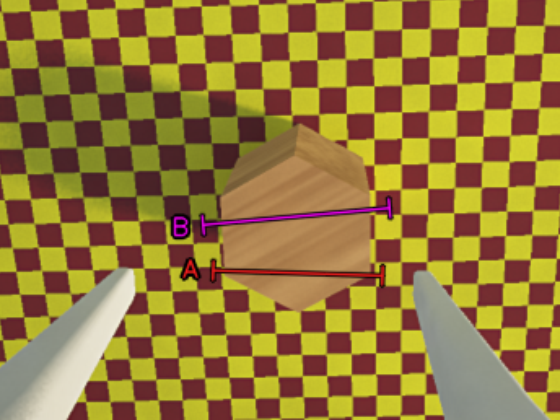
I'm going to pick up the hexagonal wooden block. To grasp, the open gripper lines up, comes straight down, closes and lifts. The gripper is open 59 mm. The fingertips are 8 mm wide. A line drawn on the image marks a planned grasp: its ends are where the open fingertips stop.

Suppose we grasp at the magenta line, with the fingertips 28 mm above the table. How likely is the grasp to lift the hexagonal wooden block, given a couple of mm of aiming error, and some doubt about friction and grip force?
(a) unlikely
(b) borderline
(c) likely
c
